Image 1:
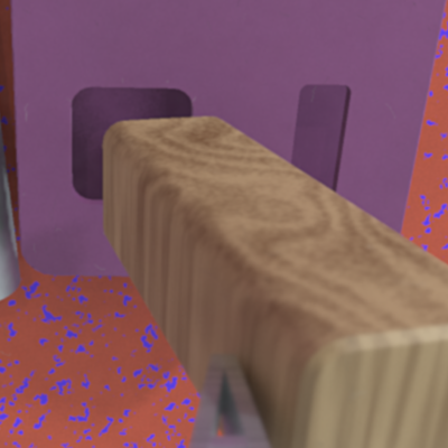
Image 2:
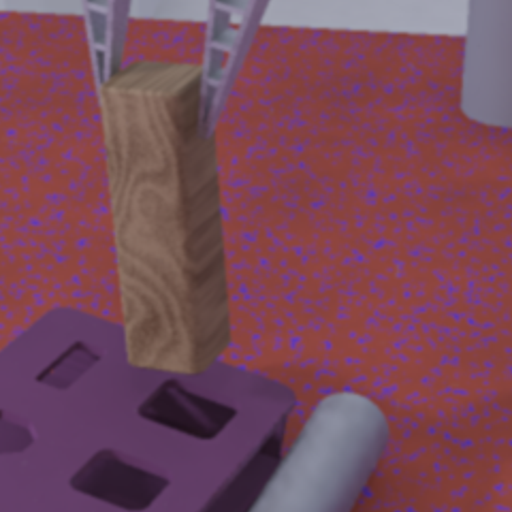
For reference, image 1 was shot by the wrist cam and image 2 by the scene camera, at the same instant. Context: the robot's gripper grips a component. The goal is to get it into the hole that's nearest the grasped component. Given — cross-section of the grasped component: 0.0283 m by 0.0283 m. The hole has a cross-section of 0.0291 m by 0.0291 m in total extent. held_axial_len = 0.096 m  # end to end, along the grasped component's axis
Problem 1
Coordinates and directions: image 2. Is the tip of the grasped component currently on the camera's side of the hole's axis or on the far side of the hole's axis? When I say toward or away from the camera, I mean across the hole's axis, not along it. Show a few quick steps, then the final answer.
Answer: Image 2: leading end at (180,353), hole at (189,408)
Image 1: leading end at (164,180), hole at (130,148)
Let g be the gap along the axis, d the offset away from image 2's camera, and s the offset to the right in image 2
s ≈ -5.7 mm
In image 2 it looks 17.7 mm out along the axis: 0.84 g + 0.54 d = 17.7
In image 1 it looks 7.8 mm out along the axis: 0.26 g + 0.93 d + 0.25 s = 7.8
Solving: g = 17.9 mm, d = 4.9 mm
Answer: Far side
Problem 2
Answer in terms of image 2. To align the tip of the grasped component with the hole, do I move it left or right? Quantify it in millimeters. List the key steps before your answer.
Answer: Leading end at (180,353), hole at (189,408)
Gap along the axis ≈ 18.0 mm
Pushed straight in, it lands at (174,398)
Its miss has a component of 16.9 px left
Scale that way ≈ 2.96 px/mm
Offset = 16.9 / 2.96 = 5.7 mm
Answer: Right, 5.7 mm
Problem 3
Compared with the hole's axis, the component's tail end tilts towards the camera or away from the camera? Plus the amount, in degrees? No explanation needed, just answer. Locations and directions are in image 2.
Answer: Away, 4 degrees
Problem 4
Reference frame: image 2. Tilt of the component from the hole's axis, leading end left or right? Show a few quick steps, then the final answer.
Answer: Leading end at (180,353)
50 mm back along its center line: (167,214)
If it were straight, that would be at (199,221)
The difference has a component of 32.6 px left
At about 3.13 px/mm, that's 32.6 / 3.13 = 10.4 mm
Its tail end leans asin(10.4 / 50) = 12° that way, so its leading end points right
Answer: Right
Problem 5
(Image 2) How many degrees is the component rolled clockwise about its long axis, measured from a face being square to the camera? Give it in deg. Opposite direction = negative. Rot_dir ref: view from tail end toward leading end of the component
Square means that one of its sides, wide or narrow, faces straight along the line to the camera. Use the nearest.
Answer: 27
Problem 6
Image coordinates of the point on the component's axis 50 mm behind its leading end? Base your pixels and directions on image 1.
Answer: (251,272)
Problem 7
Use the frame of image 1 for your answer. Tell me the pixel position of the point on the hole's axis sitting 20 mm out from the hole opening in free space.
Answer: (133,172)
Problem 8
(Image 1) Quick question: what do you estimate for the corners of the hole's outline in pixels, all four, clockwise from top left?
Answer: (70,86), (194,88), (187,206), (71,204)
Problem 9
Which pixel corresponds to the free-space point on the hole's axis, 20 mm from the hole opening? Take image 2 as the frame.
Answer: (197,358)
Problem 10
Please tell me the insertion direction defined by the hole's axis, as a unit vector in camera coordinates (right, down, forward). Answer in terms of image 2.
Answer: [-0.15, 0.82, 0.54]
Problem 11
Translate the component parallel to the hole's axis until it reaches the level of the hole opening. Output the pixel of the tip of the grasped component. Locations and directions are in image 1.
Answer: (159,158)
